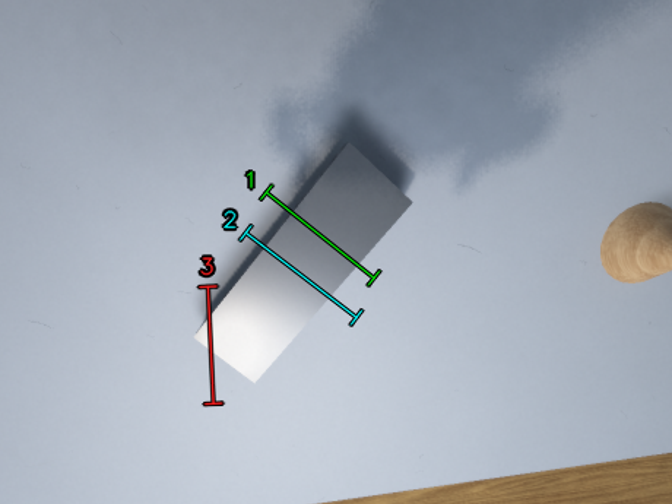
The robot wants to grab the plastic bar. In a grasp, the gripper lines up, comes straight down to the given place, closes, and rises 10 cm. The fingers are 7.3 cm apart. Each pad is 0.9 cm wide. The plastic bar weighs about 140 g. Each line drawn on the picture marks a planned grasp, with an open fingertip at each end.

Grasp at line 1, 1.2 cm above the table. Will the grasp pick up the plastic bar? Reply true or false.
true
